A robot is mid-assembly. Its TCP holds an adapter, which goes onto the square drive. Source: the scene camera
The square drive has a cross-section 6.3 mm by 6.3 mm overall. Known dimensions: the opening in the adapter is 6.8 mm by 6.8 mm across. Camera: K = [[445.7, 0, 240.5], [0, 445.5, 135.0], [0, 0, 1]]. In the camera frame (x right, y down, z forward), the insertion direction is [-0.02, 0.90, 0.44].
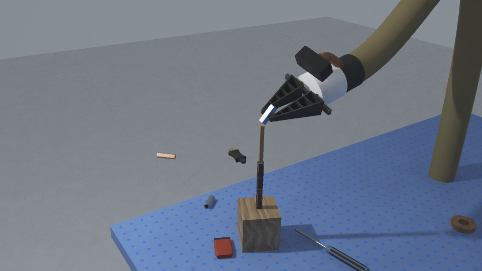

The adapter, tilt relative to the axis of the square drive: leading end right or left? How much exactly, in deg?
left, 33°
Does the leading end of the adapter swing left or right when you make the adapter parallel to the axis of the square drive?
right
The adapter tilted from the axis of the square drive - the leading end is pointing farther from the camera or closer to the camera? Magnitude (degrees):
Unclear from this view: probably between 18° closer and 11° farther. I'd look again from closer, or from another side.
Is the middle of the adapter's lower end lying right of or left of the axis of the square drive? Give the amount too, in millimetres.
0 mm
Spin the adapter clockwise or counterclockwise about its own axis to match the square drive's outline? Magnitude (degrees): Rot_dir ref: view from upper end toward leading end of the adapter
Unclear from this view: probably between 54° clockwise and 1° counterclockwise. I'd look again from closer, or from another side.
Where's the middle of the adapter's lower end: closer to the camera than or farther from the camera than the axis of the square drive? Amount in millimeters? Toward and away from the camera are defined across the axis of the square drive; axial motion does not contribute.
Can't tell exactly from this view: probably between 5 mm closer and 10 mm farther. A closer look or another angle would help.
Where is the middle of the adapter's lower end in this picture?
(262, 122)
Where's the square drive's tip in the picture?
(262, 125)
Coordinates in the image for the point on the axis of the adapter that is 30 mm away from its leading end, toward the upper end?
(274, 106)
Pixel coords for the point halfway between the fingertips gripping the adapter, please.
(266, 115)
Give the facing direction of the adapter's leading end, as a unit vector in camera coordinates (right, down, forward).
[-0.57, 0.78, 0.27]
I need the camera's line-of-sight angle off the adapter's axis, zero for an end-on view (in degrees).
78°
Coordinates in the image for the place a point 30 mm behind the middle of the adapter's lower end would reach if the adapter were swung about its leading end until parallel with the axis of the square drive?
(263, 103)
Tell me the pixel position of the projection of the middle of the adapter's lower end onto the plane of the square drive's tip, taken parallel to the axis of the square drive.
(262, 126)
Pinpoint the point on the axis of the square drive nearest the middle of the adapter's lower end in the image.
(262, 121)
